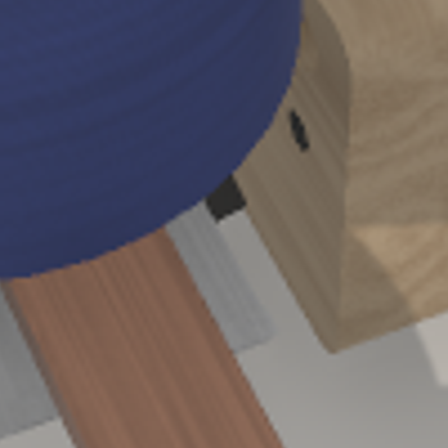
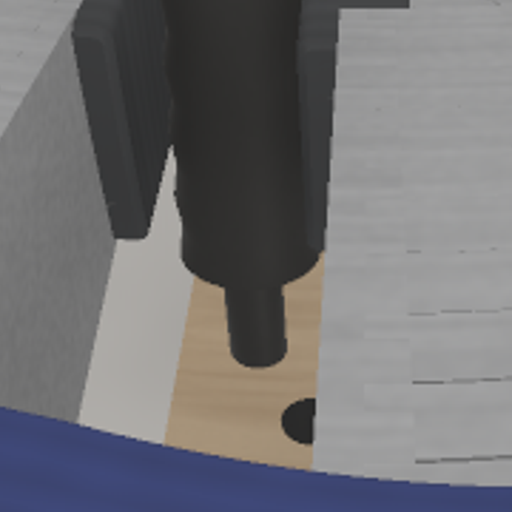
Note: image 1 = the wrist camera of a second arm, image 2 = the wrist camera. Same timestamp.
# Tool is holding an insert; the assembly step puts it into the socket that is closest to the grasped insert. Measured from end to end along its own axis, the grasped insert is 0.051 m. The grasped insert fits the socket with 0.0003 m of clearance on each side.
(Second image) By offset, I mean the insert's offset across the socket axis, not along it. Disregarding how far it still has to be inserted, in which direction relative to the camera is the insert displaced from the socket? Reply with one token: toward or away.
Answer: away
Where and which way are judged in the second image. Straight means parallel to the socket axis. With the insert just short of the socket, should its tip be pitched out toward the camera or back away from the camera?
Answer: Back away from the camera
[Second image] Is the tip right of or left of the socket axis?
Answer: Left
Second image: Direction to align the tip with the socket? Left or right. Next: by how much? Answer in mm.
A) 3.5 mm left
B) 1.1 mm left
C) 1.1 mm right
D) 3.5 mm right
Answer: D
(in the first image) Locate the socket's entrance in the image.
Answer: (298, 130)
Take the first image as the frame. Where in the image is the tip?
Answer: (238, 188)
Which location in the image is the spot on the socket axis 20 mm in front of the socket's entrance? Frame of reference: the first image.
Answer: (134, 187)
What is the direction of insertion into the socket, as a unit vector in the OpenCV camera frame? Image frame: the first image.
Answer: [0.93, -0.30, 0.22]
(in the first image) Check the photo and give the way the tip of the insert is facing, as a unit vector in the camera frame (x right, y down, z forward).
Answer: [0.89, -0.46, 0.06]
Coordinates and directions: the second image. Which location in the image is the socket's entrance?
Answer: (311, 421)
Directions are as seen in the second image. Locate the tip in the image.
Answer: (258, 351)
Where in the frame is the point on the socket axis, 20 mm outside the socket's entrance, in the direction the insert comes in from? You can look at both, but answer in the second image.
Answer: (301, 289)
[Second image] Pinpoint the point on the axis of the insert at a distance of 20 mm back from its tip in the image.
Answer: (243, 150)
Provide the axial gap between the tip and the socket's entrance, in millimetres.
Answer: 9.1
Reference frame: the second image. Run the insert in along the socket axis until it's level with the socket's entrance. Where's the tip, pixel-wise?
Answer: (266, 406)
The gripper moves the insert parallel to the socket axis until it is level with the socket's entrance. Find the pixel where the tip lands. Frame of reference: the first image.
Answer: (312, 162)
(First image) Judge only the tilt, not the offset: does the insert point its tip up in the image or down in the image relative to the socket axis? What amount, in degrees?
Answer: Can't tell exactly from this view: somewhere between 29° up and 1° up. I'd look again from closer, or from another side.
